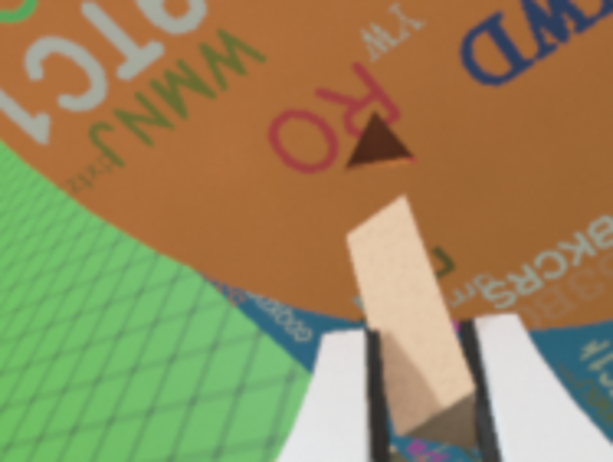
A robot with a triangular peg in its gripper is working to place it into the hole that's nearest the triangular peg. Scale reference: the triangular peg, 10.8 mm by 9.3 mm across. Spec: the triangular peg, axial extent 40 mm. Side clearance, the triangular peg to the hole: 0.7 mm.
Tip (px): (386, 227)
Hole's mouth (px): (378, 148)
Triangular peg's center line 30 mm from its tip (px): (431, 366)
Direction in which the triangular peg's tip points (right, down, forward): [-0.14, -0.54, 0.83]
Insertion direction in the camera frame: [-0.08, -0.55, 0.83]
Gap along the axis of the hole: 0.0221 m
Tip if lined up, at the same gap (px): (394, 222)
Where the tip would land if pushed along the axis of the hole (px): (371, 152)
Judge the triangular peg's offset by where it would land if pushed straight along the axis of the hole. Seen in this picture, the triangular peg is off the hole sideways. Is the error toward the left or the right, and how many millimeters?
Toward the left, 1.3 mm
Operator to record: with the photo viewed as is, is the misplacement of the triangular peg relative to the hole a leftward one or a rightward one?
Leftward
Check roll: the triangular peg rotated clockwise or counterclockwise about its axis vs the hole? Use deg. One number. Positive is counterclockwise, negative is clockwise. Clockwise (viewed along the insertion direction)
-29
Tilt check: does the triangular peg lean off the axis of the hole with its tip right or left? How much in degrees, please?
Left, 4 degrees
